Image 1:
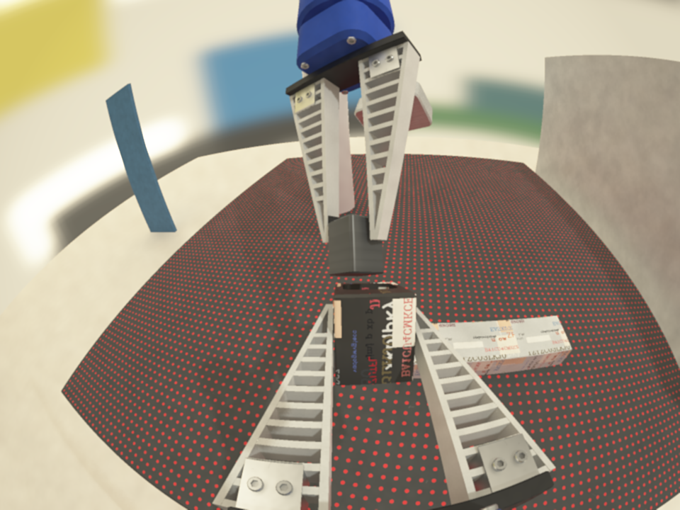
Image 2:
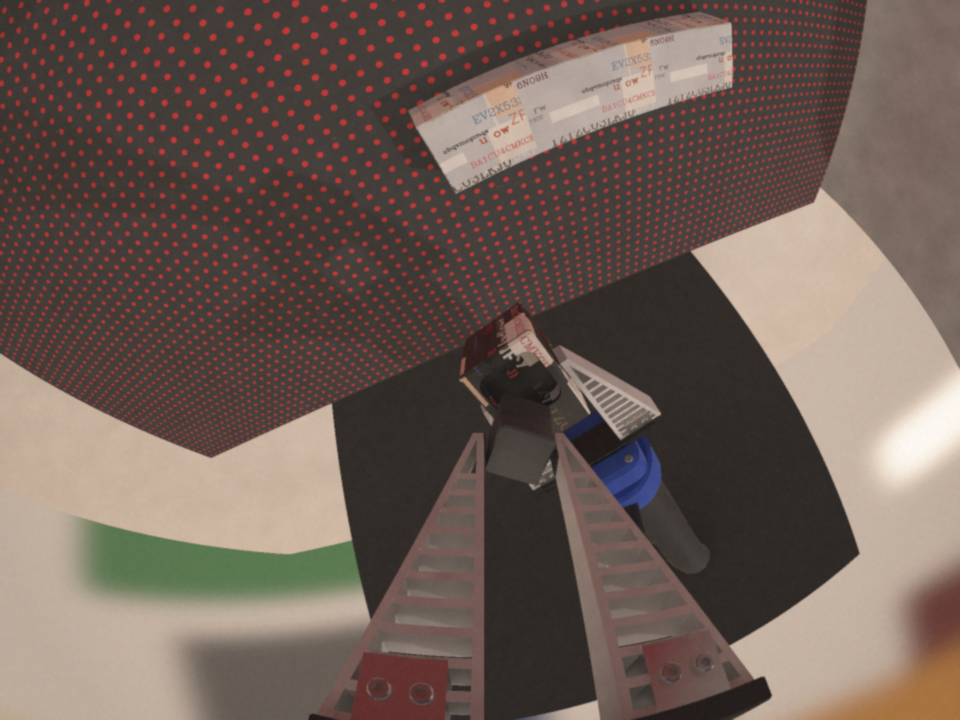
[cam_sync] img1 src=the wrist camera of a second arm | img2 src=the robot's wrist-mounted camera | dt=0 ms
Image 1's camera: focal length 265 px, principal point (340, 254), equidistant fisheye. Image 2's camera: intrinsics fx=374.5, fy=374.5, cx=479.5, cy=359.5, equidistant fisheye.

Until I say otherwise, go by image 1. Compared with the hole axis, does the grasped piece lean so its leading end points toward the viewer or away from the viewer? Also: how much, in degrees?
8° toward
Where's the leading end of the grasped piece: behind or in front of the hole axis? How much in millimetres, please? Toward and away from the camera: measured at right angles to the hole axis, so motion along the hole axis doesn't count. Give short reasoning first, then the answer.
Image 1: leading end at (356, 274), hole at (368, 286)
Image 2: leading end at (519, 420), hole at (521, 389)
Let g be the gap along the axis, d the offset away from image 1's camera, and s the offset to the right in image 1
s ≈ -6.3 mm
In image 1 it looks 5.6 mm out along the axis: 0.99 g + 0.11 d = 5.6
In image 2 it looks 12.3 mm out along the axis: 0.5 g - 0.81 d - 0.31 s = 12.3
Solving: g = 6.6 mm, d = -8.7 mm
=> 8.7 mm in front
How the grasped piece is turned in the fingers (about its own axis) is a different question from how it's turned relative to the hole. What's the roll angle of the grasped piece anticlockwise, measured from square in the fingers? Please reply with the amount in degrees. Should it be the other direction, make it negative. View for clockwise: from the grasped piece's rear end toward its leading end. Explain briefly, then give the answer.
Across its leading end, its midline runs from (340, 274) to (370, 275)
Square in the fingers, that would run from (344, 274) to (366, 275)
So it's rolled about 16° clockwise
=> -16
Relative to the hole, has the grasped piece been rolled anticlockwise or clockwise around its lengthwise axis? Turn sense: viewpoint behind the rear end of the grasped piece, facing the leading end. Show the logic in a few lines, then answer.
Across its leading end, its midline runs from (340, 274) to (370, 275)
Matched to the hole, that would run from (336, 275) to (375, 274)
So it's rolled about 36° anticlockwise
=> Anticlockwise
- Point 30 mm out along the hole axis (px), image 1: (367, 229)
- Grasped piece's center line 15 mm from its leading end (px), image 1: (355, 244)
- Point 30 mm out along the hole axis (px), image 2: (528, 432)
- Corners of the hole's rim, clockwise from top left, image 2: (473, 384), (530, 346), (566, 394), (512, 428)
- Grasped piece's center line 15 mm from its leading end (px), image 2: (519, 439)
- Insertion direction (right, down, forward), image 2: [0.01, -0.42, 0.91]
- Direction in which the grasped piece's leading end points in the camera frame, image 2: [0.09, -0.32, 0.94]
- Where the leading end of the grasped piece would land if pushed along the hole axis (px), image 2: (518, 411)
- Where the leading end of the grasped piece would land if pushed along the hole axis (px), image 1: (356, 288)
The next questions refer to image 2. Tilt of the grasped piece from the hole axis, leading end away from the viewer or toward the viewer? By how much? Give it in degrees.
7° away
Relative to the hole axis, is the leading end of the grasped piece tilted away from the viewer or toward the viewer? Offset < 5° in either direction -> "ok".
Away
